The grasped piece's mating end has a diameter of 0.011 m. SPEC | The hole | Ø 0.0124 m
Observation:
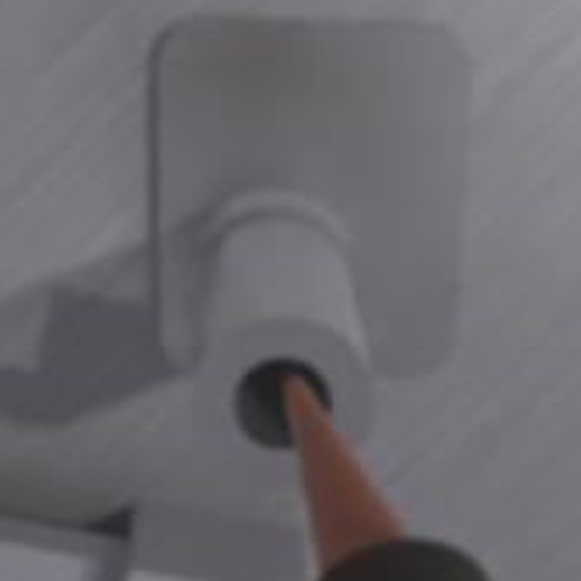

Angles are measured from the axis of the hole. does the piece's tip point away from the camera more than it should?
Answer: no
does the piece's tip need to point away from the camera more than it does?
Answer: yes
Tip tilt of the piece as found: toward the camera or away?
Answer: As found, the tip is tilted 7° toward the camera.
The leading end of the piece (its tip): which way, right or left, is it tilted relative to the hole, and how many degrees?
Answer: Left, 8°
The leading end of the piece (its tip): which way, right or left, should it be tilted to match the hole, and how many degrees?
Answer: Right, 8°
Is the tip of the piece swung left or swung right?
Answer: It's swung left.
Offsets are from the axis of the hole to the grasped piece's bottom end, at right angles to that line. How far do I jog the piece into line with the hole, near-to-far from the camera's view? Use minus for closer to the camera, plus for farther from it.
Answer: +10.3 mm
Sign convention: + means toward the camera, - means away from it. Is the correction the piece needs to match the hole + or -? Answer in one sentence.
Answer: The correction is -.
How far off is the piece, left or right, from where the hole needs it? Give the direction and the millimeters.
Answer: 1.5 mm right
